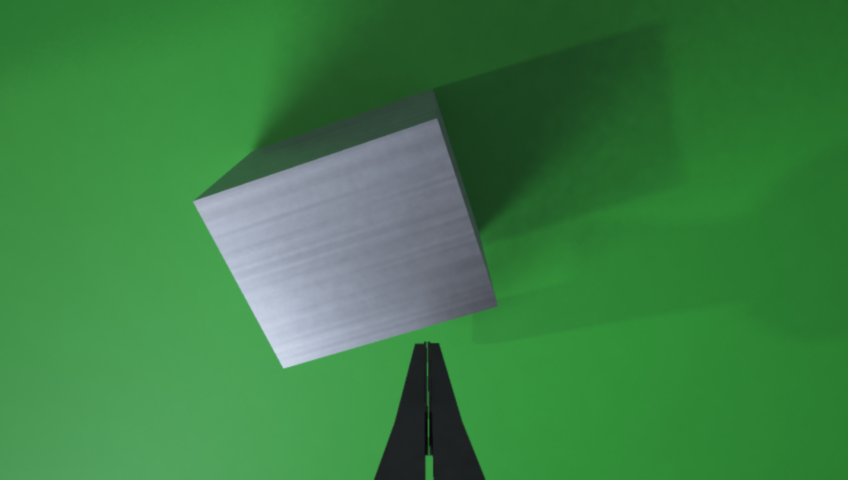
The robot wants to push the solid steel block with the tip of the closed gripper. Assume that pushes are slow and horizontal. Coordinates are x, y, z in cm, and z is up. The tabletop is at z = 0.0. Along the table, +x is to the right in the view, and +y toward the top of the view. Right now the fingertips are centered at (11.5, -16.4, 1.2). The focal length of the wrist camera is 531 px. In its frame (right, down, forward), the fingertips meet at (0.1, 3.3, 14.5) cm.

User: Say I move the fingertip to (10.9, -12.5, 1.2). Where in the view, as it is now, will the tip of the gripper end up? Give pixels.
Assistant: (403, 229)

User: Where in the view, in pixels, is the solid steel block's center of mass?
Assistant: (362, 220)

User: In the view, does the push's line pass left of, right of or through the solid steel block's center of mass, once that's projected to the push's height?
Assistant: Right of it

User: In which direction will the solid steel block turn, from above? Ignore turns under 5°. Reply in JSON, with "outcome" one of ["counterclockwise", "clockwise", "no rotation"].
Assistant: {"outcome": "counterclockwise"}

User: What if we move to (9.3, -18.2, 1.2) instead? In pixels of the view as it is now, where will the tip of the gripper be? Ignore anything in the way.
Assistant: (352, 411)

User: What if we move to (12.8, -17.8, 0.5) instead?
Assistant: (471, 386)

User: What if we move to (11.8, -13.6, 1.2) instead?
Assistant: (441, 268)
